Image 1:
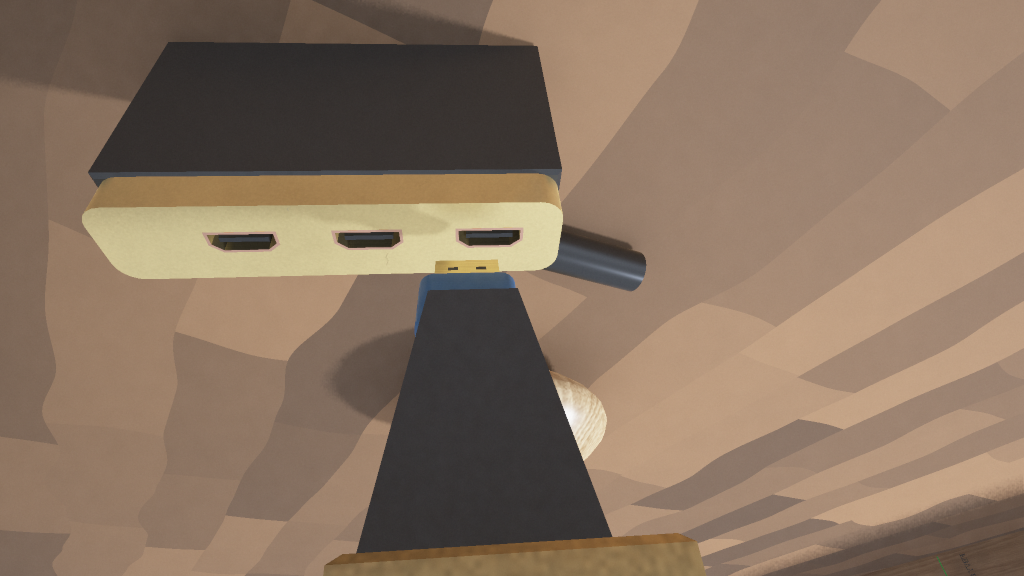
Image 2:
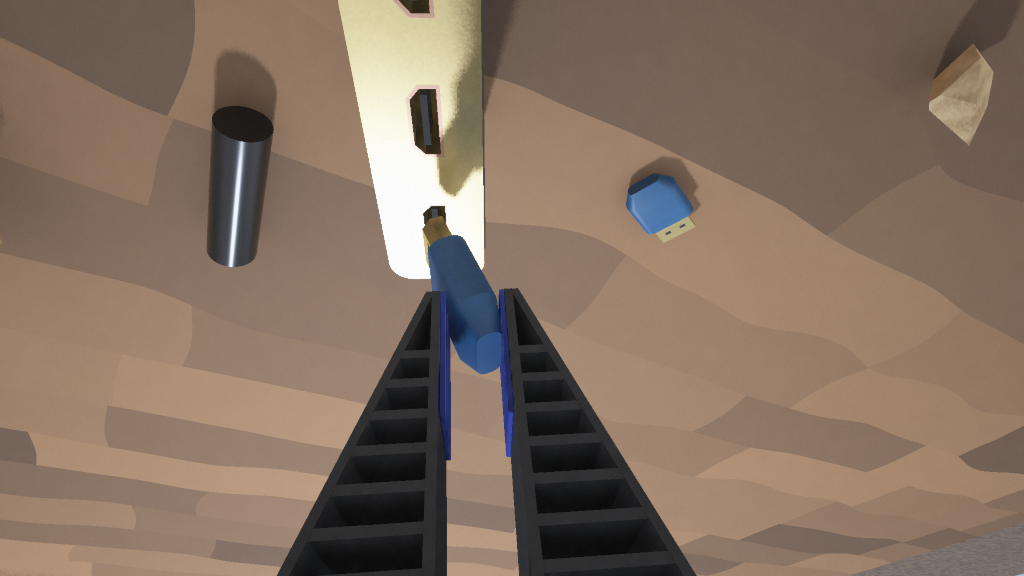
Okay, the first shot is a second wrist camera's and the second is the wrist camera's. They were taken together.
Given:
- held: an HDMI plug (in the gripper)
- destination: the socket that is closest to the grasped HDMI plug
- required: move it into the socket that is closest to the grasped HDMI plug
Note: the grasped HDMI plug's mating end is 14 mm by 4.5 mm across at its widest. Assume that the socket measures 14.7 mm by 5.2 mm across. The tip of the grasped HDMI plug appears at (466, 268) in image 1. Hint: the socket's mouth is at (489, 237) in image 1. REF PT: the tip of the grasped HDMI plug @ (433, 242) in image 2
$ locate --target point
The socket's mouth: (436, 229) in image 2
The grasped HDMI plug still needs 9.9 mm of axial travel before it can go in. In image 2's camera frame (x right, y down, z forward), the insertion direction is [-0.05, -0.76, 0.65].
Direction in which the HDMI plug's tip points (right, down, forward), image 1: [-0.08, -0.49, 0.87]
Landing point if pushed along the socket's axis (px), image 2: (435, 211)
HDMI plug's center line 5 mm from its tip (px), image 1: (467, 279)
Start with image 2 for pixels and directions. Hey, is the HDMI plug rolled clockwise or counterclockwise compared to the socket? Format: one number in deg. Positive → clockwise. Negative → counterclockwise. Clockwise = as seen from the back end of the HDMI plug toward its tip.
0
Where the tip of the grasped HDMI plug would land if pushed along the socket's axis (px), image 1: (466, 237)
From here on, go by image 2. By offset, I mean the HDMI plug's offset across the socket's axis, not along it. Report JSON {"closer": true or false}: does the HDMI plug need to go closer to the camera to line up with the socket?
{"closer": false}
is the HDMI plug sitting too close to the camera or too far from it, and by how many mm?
too close to the camera, 5.6 mm
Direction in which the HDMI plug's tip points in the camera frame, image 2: [-0.40, -0.70, 0.59]
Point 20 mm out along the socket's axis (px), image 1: (493, 303)
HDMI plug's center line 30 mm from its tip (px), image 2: (486, 347)
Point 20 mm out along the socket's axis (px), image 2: (432, 294)
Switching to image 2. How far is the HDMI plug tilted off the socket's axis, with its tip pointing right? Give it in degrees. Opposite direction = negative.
-21
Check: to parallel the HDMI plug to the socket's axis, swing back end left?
Yes
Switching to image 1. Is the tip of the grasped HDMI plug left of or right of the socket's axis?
Left
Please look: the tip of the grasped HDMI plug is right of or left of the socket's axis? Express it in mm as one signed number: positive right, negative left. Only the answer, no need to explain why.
-5.6
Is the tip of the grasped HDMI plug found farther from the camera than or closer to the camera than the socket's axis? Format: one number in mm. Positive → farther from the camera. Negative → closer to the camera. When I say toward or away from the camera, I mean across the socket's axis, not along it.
-0.5
